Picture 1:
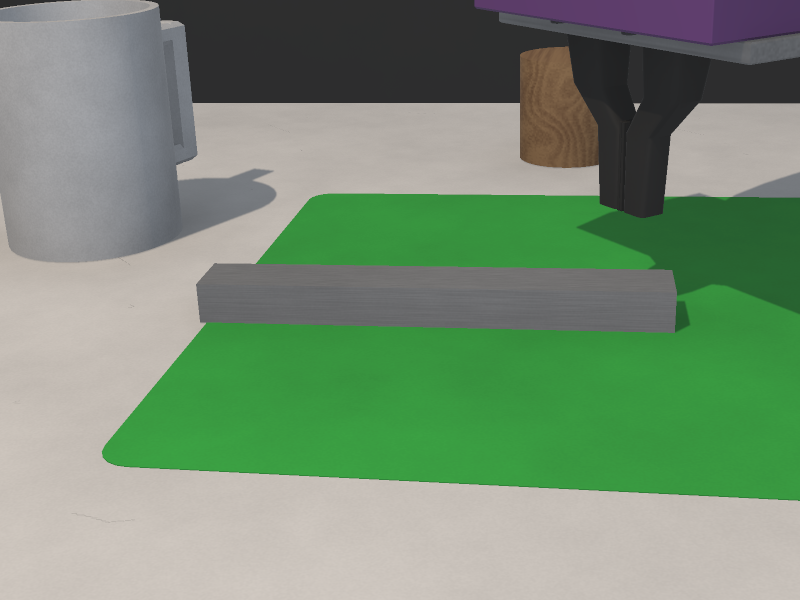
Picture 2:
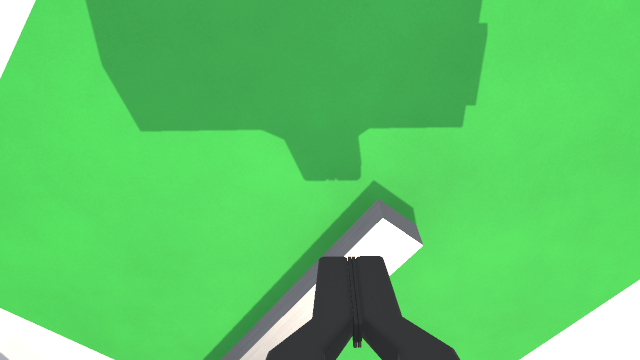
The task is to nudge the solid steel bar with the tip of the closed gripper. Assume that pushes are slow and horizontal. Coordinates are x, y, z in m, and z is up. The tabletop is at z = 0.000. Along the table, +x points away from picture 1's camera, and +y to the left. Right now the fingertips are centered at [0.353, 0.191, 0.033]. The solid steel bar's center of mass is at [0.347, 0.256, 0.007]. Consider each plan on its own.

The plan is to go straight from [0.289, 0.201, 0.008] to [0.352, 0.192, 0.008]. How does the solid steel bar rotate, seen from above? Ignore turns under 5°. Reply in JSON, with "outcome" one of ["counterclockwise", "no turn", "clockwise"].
{"outcome": "counterclockwise"}

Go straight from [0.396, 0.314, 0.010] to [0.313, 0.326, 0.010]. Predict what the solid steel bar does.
It slides, and turns counterclockwise by about 35° (seen from above).

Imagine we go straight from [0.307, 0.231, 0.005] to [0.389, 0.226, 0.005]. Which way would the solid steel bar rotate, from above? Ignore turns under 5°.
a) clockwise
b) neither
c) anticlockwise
c

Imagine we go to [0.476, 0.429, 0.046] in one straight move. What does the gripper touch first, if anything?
The mug

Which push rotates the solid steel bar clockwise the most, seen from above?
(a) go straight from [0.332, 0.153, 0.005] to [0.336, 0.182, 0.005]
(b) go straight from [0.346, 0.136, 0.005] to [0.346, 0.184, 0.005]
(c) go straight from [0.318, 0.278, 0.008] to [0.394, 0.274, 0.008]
(c)

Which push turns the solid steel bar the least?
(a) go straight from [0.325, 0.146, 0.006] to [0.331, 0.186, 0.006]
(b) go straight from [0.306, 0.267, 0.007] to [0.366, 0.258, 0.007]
(a)
